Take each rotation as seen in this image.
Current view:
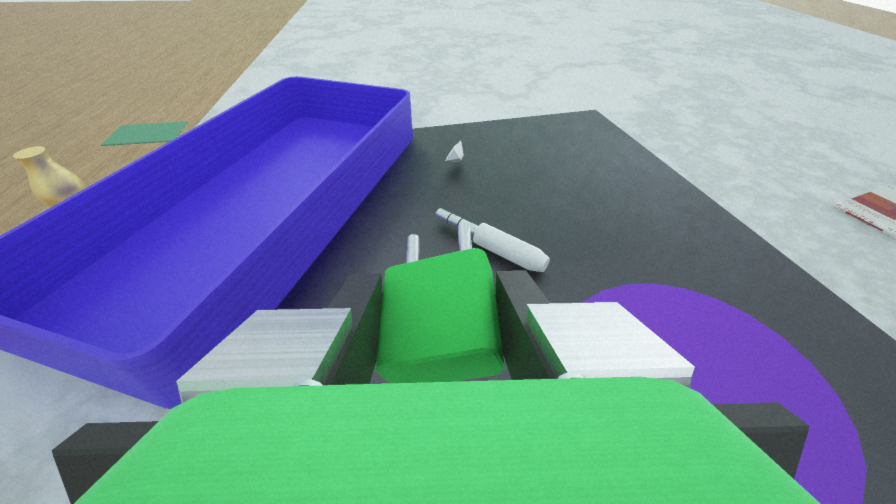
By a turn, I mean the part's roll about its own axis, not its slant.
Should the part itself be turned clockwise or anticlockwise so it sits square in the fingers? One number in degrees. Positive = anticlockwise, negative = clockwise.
-18
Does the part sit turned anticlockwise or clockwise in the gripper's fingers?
Anticlockwise
